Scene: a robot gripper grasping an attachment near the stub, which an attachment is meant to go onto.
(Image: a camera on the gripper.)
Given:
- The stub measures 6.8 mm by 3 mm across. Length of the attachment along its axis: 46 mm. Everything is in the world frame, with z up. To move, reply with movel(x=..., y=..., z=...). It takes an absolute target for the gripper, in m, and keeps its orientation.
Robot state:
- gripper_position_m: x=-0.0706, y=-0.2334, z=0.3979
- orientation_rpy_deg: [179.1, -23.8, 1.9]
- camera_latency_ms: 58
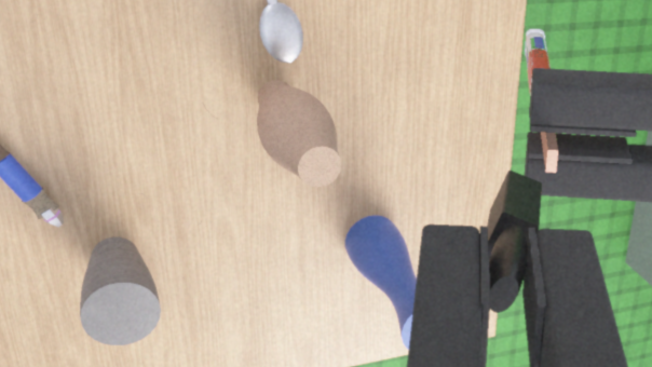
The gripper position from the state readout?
x=-0.0706, y=-0.2334, z=0.3979
